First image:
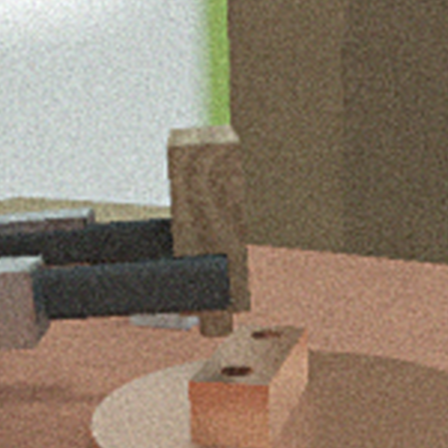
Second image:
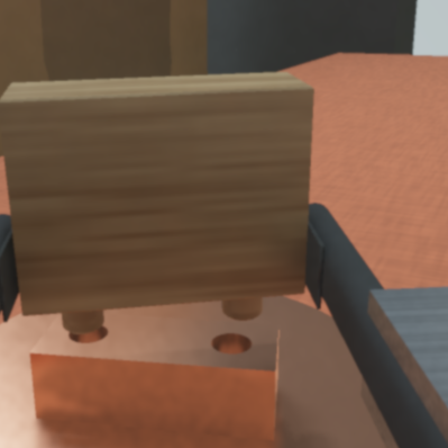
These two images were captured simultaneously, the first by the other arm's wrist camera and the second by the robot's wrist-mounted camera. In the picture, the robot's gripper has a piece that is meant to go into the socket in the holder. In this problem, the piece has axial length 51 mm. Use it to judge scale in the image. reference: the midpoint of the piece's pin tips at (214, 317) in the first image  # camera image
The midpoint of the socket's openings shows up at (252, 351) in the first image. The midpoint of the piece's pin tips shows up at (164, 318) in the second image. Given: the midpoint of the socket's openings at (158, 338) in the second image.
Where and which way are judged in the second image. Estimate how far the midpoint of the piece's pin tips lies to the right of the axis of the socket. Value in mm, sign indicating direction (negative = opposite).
1
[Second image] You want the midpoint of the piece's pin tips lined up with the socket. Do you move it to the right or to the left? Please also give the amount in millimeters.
1 mm left
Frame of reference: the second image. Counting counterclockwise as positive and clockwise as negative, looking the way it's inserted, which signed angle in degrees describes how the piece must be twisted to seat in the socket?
-17°
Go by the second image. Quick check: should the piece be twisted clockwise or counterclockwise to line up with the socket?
clockwise
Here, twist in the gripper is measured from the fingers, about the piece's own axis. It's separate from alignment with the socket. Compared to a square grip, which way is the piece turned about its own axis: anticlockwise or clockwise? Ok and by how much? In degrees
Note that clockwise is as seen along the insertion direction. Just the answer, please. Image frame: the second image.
4° anticlockwise
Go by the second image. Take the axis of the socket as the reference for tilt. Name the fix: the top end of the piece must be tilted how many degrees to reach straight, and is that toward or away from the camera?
3 degrees away from the camera
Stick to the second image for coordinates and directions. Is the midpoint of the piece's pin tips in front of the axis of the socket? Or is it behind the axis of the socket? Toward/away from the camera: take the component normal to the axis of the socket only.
in front
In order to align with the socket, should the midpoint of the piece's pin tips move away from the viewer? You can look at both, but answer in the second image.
yes
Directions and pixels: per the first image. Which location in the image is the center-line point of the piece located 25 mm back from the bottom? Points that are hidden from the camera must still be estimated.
(207, 228)
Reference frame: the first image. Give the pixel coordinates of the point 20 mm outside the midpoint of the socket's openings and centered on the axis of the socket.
(251, 282)
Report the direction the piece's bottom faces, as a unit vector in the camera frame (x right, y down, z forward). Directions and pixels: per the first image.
[0.06, 0.96, 0.27]
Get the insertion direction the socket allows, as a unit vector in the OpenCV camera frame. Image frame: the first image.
[0.02, 0.96, 0.27]
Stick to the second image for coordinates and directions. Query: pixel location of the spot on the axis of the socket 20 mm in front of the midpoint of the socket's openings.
(156, 259)
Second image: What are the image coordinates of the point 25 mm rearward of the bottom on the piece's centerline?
(160, 210)
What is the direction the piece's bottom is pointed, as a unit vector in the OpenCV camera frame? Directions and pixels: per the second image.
[0.02, 0.94, 0.34]
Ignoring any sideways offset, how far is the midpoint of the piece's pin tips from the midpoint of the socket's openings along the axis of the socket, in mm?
10 mm
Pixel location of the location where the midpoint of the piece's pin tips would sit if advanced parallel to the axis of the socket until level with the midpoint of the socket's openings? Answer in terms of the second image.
(165, 360)
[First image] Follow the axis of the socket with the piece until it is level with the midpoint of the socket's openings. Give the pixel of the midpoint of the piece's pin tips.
(215, 353)
